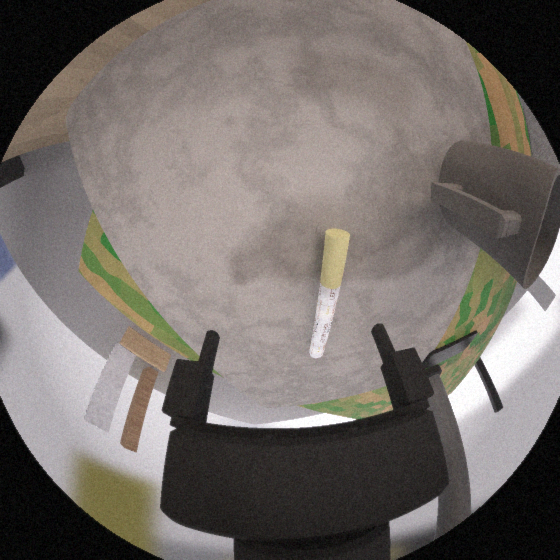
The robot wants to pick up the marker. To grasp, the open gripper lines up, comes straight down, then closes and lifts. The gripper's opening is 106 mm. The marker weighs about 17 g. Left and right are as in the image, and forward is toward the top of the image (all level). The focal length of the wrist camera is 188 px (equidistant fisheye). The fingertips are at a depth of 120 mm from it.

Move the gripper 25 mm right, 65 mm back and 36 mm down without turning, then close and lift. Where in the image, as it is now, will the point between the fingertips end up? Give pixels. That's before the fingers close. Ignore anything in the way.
(314, 342)

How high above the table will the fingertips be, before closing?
7 mm

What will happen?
It's held firmly, and lifts cleanly.
